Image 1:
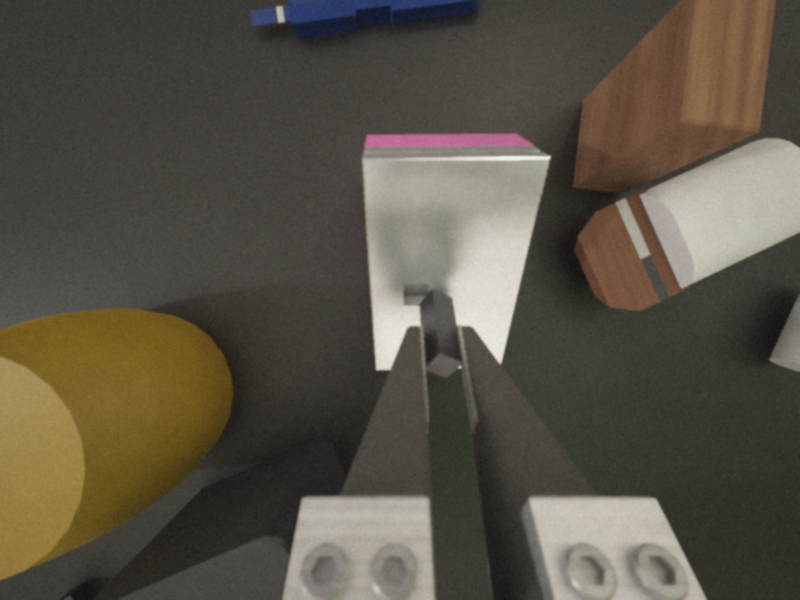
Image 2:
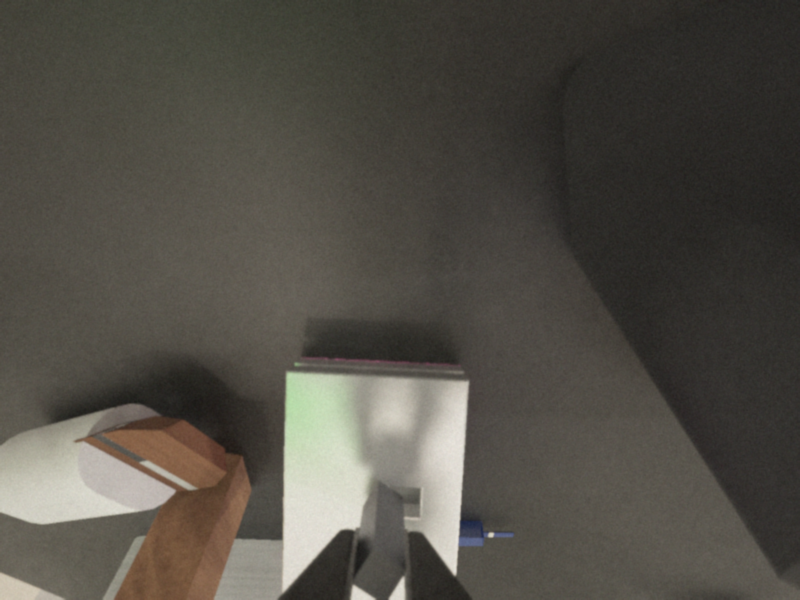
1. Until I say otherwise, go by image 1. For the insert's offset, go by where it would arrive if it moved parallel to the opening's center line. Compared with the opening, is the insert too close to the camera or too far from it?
Too far

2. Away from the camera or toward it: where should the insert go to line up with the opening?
Toward it

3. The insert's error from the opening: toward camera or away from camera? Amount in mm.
Away from camera, 2.0 mm.

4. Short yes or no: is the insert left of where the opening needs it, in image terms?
No

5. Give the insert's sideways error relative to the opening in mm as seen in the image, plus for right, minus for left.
+5.1 mm

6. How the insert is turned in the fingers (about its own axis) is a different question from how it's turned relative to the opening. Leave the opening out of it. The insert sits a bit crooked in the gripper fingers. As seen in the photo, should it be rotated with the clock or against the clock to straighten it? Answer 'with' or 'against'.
against

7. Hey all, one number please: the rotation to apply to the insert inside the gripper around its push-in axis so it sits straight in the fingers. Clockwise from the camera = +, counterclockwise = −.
-30.1°

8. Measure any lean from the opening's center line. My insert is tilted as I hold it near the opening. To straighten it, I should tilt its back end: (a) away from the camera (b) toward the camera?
b

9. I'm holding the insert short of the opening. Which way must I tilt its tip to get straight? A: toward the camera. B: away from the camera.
B

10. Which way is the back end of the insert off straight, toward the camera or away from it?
Away from the camera, by 5.9°.

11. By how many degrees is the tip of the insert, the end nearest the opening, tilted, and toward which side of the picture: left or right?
2.4° to the right

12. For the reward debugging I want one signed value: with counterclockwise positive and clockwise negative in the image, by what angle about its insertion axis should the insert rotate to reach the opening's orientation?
30.2°

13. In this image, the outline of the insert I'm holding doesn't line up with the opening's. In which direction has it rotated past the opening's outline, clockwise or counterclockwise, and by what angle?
Clockwise, 30.2°.

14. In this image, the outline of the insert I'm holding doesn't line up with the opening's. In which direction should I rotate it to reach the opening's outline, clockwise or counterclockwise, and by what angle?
Counterclockwise, 30.2°.
